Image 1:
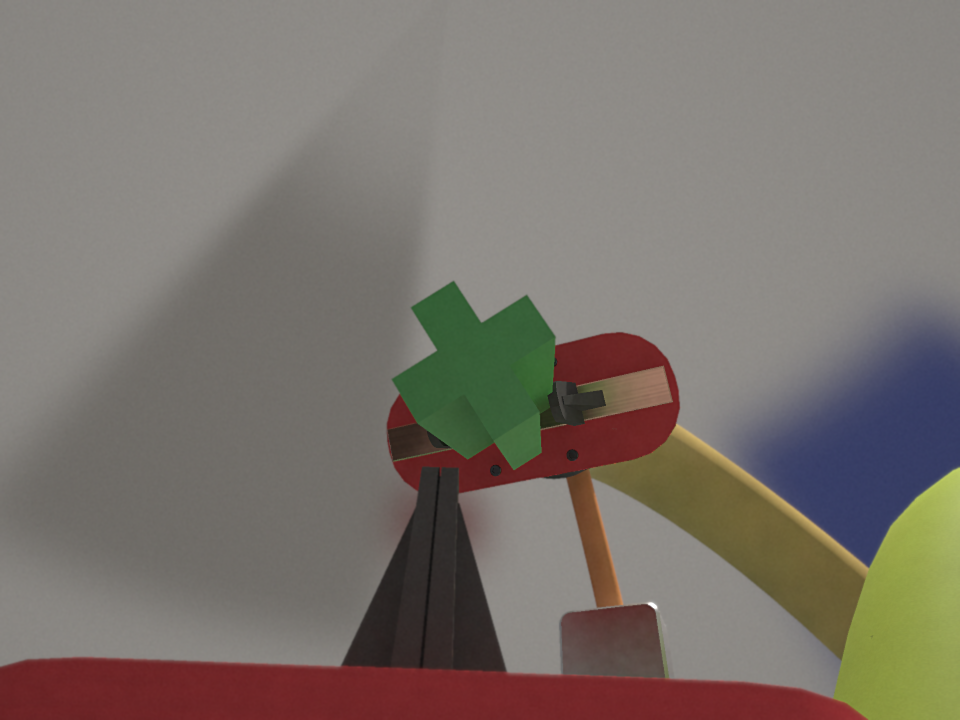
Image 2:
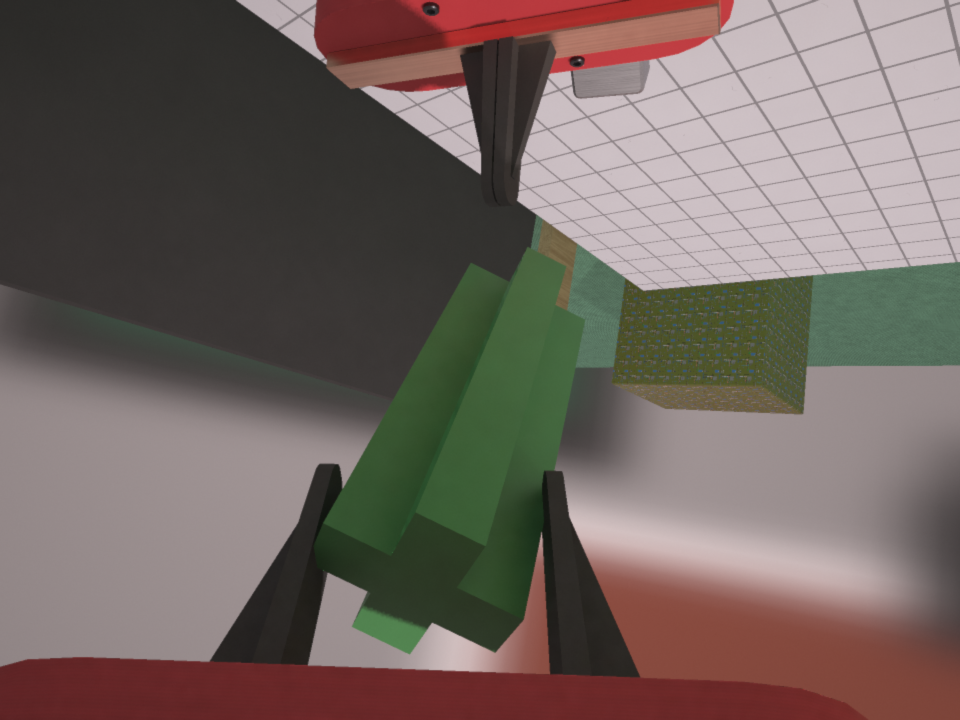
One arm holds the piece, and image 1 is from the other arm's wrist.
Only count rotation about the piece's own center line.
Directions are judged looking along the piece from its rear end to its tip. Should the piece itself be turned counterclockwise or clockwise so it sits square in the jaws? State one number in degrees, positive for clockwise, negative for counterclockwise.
-21.7

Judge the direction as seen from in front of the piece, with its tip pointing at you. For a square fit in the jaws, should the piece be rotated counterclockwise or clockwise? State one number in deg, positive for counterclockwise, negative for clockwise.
-21.7
